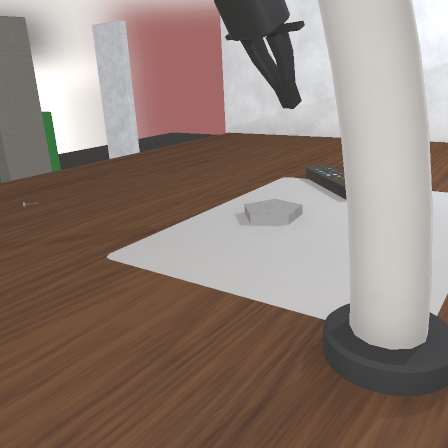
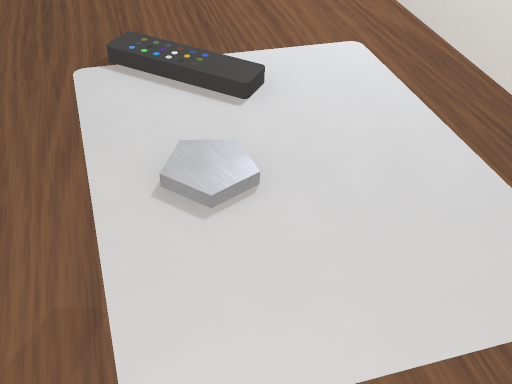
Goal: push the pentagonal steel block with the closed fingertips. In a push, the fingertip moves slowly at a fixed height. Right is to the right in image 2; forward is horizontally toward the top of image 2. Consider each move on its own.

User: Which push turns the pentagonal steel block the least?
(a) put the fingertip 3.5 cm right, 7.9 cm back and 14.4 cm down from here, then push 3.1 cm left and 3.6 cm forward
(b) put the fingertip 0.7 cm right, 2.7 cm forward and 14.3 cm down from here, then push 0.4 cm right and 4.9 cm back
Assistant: (a)

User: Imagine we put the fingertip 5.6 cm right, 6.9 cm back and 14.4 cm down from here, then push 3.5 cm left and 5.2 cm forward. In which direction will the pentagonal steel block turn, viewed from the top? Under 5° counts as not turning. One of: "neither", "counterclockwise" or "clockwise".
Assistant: counterclockwise

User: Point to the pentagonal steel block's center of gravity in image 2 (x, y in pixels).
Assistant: (209, 169)
